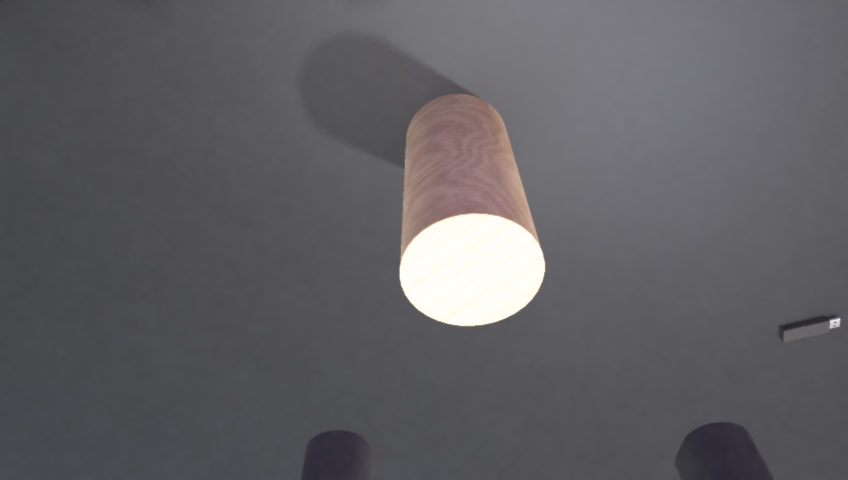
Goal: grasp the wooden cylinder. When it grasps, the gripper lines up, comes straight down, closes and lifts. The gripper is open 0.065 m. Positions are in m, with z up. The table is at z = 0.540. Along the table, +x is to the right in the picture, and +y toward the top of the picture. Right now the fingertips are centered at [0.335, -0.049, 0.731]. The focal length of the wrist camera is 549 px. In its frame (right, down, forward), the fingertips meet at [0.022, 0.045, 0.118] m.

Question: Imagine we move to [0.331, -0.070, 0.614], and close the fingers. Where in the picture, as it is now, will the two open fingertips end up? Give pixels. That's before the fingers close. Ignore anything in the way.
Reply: [385, 224] and [544, 220]

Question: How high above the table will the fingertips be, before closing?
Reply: 0.074 m

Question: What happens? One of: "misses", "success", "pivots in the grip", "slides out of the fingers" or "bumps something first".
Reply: success

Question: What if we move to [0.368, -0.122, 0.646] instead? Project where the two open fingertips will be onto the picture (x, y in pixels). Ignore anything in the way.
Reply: [475, 370] and [630, 367]
